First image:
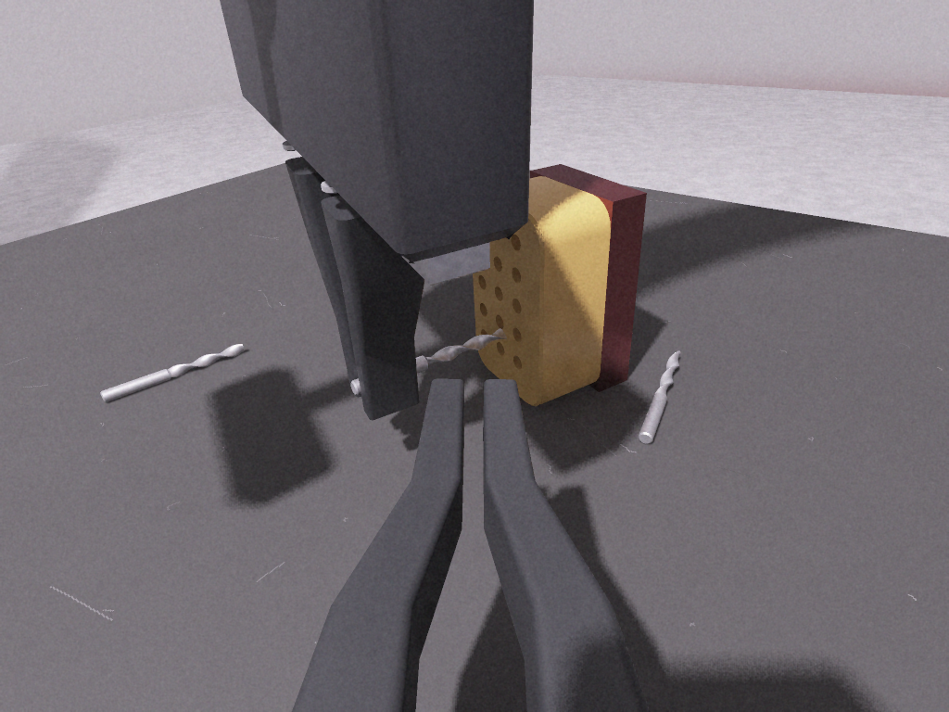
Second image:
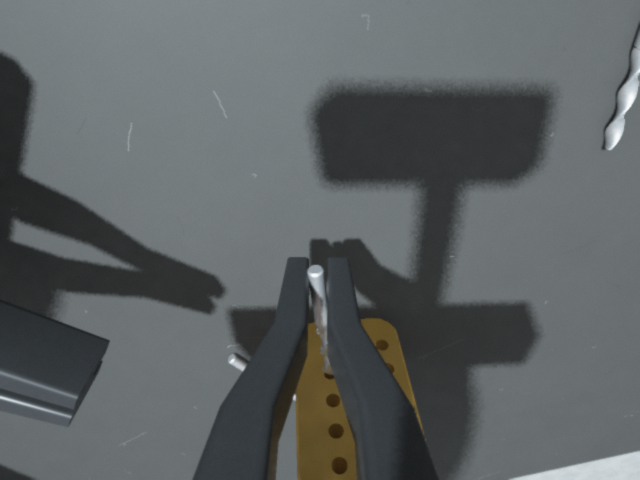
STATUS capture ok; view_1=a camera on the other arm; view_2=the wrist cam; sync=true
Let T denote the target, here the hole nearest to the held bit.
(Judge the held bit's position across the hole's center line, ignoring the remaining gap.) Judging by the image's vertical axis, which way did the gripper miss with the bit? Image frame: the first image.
Up
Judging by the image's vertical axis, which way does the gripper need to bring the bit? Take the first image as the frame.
Down
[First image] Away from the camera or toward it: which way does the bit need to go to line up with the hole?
away
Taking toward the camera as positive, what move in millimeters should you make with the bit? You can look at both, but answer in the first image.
-2.5 mm
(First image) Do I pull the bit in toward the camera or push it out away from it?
Push it out away from the camera, 2.5 mm.
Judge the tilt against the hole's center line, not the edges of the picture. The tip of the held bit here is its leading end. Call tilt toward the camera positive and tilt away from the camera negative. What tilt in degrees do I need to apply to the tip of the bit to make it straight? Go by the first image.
+3°
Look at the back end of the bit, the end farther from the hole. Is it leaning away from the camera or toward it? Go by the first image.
Toward it
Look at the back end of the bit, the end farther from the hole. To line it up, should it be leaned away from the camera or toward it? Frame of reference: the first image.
Away
